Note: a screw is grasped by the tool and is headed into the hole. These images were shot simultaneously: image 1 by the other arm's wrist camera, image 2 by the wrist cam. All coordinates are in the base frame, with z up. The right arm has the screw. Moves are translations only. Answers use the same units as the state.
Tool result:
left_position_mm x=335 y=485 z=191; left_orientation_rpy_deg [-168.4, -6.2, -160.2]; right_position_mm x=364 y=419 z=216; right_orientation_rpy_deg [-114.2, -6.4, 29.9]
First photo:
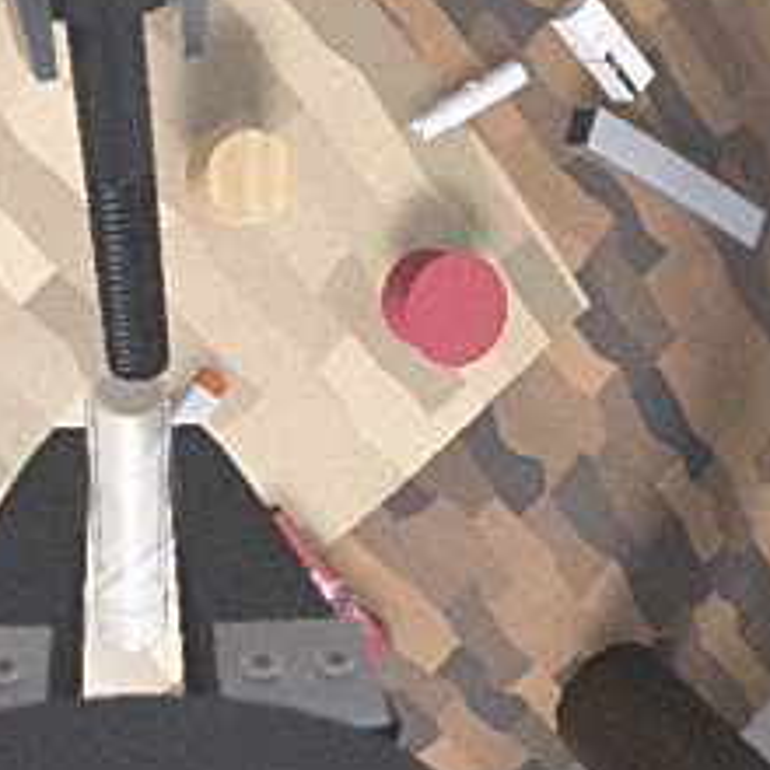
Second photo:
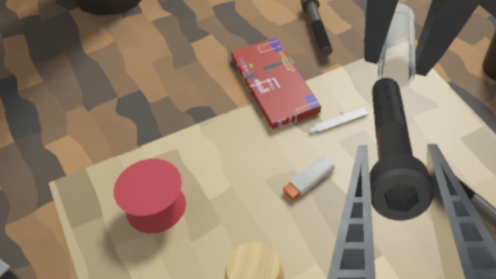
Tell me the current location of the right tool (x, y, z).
x=364 y=419 z=216
